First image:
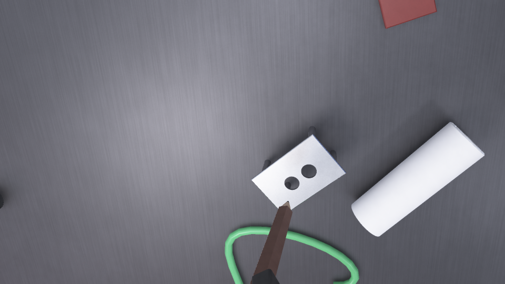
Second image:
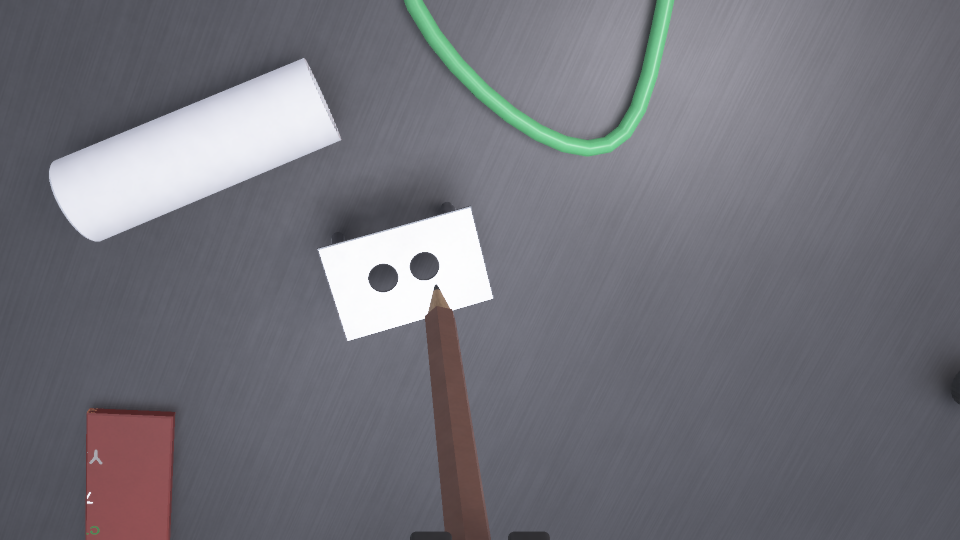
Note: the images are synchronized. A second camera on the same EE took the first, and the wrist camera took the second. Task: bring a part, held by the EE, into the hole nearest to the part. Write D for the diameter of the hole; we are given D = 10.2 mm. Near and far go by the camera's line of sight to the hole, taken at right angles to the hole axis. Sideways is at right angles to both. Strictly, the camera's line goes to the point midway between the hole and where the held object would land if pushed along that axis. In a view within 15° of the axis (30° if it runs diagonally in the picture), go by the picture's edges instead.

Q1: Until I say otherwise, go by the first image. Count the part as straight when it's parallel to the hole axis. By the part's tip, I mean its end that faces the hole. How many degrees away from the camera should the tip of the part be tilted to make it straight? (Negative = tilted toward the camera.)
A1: -12°
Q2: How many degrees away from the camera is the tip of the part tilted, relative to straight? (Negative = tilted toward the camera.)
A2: 12°
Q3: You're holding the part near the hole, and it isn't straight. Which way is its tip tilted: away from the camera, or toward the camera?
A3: away
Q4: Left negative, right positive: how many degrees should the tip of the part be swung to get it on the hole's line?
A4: -3°
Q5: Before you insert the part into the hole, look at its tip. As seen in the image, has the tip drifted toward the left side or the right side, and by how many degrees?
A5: The right side, 3 degrees
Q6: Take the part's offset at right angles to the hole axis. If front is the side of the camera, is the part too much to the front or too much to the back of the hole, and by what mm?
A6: Too much to the back, 1 mm.
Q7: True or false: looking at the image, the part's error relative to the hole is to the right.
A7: False
